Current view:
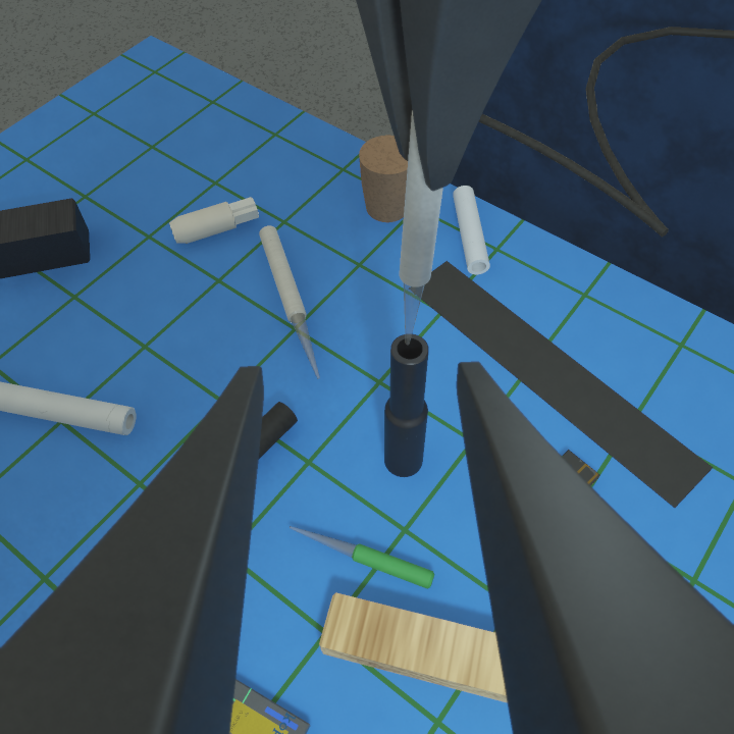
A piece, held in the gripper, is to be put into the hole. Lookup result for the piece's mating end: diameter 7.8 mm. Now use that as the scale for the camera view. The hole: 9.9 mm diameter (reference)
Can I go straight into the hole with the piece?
Not yet. Swing the piece's tail end 2.5° away from the camera, pivoting on its leading end. Move the piece 1.0 mm right and 0.7 mm toward the camera. Then slide it straight in.
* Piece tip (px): [407, 343]
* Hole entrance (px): [409, 348]
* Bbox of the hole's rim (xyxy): [396, 338, 422, 359]
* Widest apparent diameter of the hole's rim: 26 px
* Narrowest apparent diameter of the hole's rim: 21 px
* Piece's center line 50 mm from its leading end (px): [416, 259]
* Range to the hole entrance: 28.4 cm
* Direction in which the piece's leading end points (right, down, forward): [-0.01, 0.51, 0.86]
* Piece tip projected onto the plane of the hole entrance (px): [407, 346]
